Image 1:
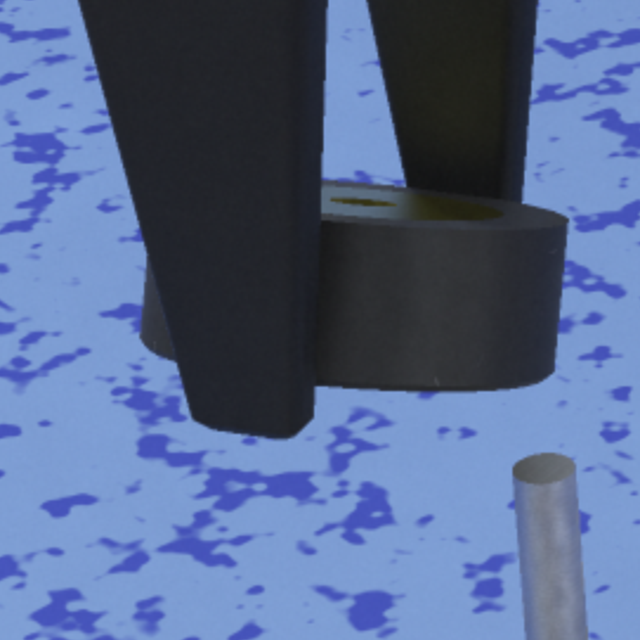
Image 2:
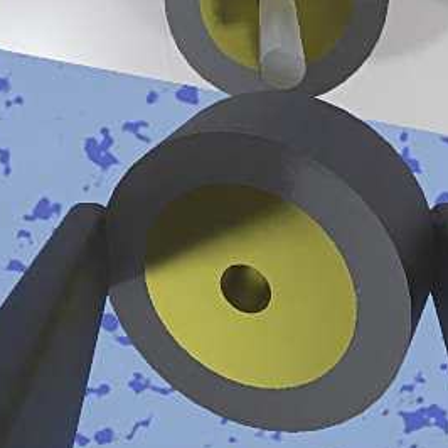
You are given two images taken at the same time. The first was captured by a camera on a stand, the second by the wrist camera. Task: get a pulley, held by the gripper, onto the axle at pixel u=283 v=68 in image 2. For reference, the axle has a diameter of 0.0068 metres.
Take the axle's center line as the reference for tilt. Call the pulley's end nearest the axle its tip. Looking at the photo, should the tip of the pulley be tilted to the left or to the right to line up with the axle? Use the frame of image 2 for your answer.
To the left.

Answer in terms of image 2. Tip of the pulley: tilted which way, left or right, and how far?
21.9° to the right

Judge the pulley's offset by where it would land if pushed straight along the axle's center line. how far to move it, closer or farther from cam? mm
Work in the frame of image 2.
closer, 22 mm

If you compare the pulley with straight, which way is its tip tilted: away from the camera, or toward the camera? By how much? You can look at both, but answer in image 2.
Away from the camera, 2.2 degrees

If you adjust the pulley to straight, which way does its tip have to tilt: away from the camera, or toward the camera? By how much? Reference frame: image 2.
Toward the camera, 2.2 degrees
